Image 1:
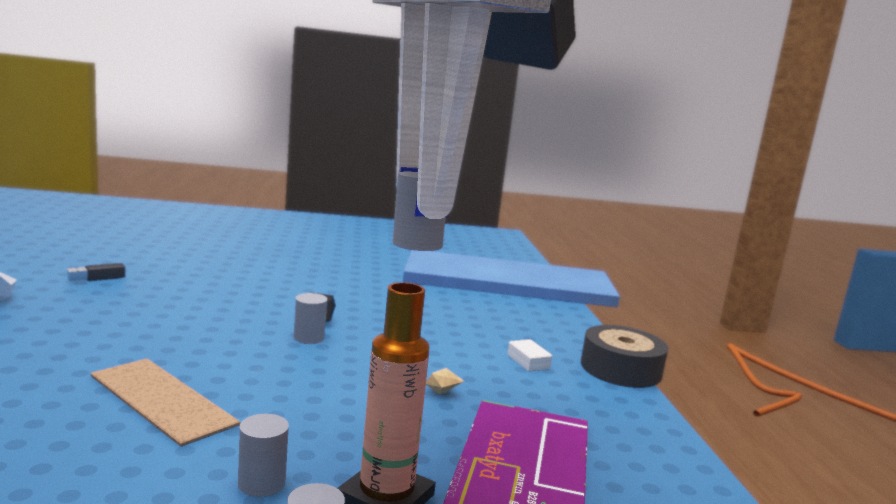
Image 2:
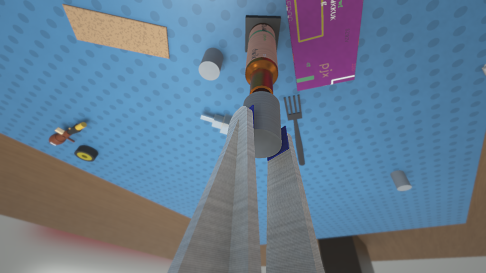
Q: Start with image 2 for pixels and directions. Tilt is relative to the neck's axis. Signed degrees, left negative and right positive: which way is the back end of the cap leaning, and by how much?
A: -2°
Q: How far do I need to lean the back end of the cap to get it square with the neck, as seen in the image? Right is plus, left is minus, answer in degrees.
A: 2°
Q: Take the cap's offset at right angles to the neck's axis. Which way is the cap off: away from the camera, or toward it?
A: toward
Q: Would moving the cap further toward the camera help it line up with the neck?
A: No
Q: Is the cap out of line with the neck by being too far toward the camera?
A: Yes
